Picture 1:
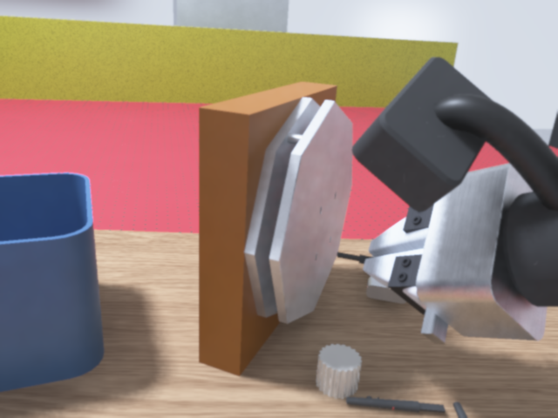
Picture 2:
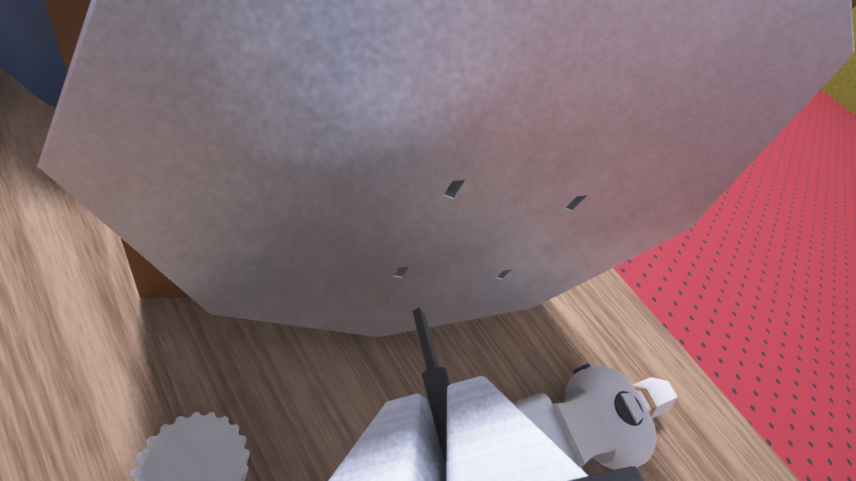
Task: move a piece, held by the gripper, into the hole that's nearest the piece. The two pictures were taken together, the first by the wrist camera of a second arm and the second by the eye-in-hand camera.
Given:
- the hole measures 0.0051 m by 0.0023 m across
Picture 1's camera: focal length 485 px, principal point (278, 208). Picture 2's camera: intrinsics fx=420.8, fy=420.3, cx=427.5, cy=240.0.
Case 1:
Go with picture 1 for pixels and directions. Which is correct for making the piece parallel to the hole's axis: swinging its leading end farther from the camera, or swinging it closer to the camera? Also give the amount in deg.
2° farther
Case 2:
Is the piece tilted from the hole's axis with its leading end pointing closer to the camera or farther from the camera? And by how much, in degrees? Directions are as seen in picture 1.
2° closer
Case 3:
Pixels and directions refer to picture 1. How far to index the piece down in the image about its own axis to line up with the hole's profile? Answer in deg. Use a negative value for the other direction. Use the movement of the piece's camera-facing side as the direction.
-38
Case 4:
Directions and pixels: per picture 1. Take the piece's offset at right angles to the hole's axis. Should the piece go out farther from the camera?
Yes
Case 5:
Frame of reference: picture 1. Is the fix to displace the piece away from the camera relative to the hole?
Yes
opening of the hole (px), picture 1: (316, 257)
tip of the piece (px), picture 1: (337, 254)
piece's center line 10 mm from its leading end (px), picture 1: (354, 257)
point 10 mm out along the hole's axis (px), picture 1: (332, 261)
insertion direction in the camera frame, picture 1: [-0.92, -0.19, 0.34]
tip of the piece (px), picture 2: (418, 312)
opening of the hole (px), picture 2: (401, 272)
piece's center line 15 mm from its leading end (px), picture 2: (436, 382)
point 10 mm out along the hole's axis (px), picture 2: (408, 311)
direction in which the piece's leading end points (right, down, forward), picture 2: [-0.24, -0.81, 0.53]
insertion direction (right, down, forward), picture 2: [-0.19, -0.83, 0.53]
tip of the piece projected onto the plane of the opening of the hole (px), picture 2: (408, 261)
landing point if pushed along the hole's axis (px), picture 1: (316, 250)
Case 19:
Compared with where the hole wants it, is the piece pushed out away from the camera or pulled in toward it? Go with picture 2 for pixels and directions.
Pulled in
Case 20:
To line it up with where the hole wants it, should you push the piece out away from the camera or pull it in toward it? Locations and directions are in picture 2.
Push out
